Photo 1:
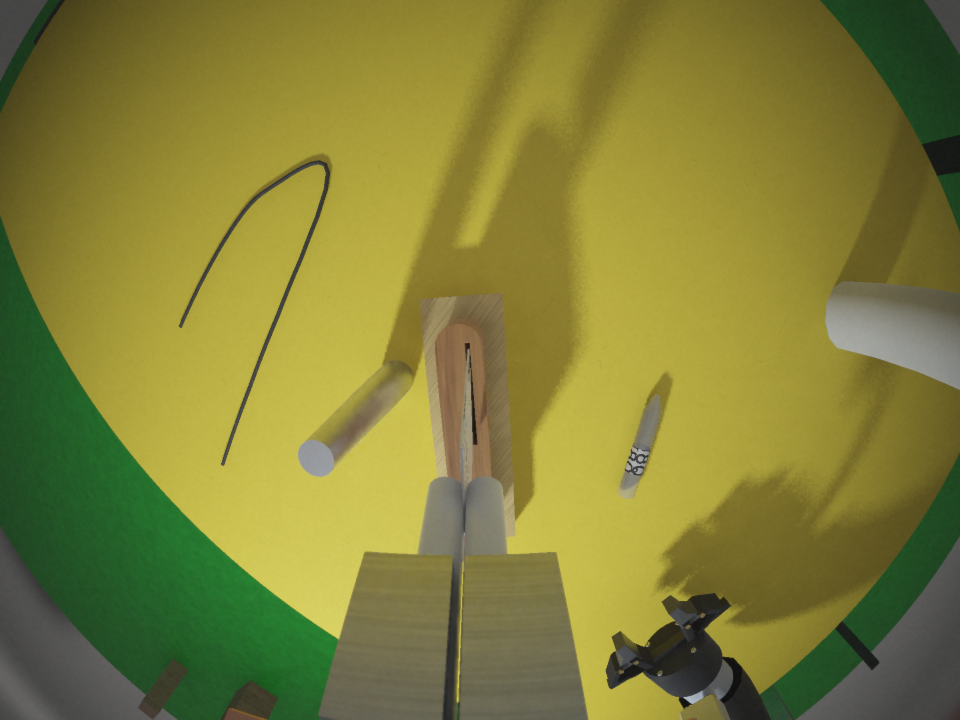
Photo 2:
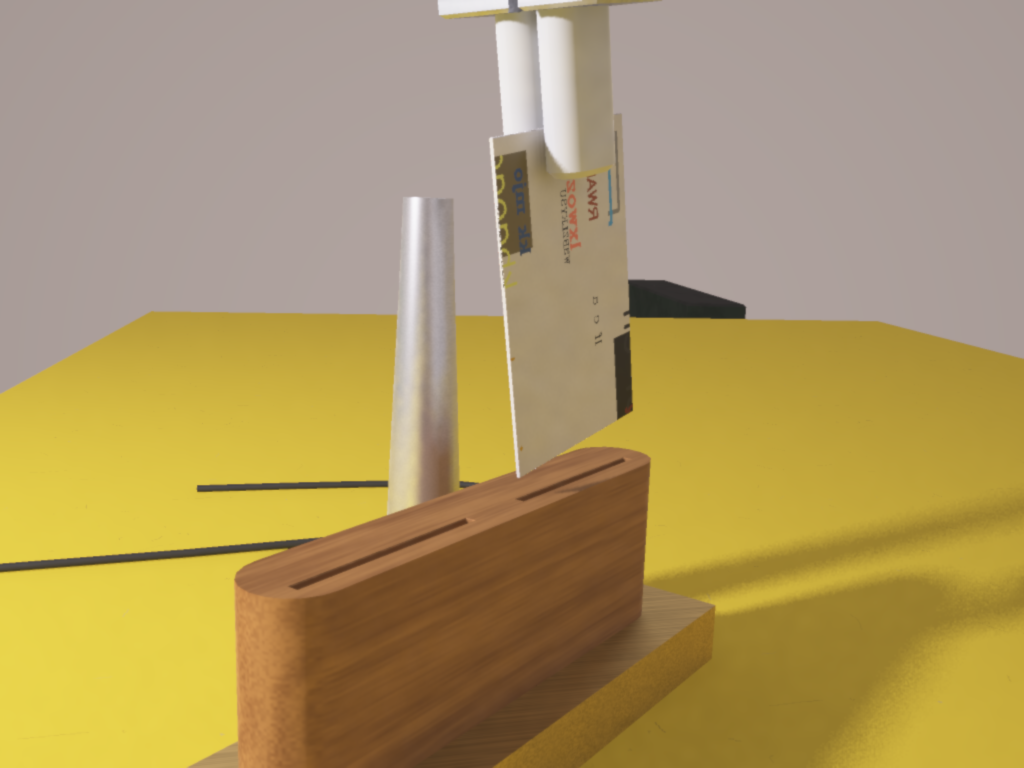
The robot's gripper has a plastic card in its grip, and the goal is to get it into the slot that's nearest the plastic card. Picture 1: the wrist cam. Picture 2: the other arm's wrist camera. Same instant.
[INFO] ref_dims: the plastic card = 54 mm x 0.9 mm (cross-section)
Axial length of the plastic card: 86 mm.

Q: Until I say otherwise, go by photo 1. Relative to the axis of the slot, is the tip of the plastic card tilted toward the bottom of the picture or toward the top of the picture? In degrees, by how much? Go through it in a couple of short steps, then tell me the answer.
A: Tip at [470, 400]
50 mm back along its center line: [467, 456]
If it were straight, that would be at [465, 435]
The difference has a component of 21.7 px toward the bottom of the picture
At about 2.4 px/mm, that's 21.7 / 2.4 = 9.0 mm
Its tail end leans asin(9.0 / 50) = 10° that way, so its tip points toward the top of the picture
So: up, 10°
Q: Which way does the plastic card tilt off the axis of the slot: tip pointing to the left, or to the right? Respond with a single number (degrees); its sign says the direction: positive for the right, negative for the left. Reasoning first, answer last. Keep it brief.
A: Tip at [470, 400]
50 mm back along its center line: [467, 456]
If it were straight, that would be at [465, 435]
The difference has a component of 1.9 px to the right
At about 2.61 px/mm, that's 1.9 / 2.61 = 0.7 mm
Its tail end leans asin(0.7 / 50) = 1° that way, so its tip points to the left
So: -1
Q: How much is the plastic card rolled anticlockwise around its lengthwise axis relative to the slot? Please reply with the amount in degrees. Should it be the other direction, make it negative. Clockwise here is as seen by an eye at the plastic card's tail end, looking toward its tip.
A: -3
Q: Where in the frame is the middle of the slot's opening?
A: [471, 395]
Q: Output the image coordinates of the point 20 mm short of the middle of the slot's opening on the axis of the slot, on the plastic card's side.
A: [469, 406]
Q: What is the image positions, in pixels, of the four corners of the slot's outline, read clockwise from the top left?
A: [464, 343], [469, 342], [477, 444], [473, 444]
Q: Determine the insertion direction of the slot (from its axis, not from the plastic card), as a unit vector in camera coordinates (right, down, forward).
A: [0.01, -0.17, 0.99]
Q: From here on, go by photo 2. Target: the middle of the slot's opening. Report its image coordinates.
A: [577, 477]
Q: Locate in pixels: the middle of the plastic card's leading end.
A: [579, 442]
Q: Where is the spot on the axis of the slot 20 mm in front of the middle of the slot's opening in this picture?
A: [580, 407]
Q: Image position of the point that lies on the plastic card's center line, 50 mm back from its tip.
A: [568, 265]
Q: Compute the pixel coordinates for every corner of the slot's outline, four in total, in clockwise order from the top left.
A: [515, 499], [623, 457], [630, 459], [523, 501]
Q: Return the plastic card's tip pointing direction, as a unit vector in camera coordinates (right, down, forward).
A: [0.08, 0.94, 0.33]
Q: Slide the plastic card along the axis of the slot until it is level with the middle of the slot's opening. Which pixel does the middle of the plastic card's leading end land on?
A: [577, 477]
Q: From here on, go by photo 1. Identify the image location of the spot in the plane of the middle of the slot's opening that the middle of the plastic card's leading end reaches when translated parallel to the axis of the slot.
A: [471, 395]
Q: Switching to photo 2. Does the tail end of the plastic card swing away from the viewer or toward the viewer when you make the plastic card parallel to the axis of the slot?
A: away
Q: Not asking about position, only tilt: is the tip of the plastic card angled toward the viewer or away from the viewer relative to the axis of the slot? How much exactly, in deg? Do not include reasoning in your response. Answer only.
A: away, 9°
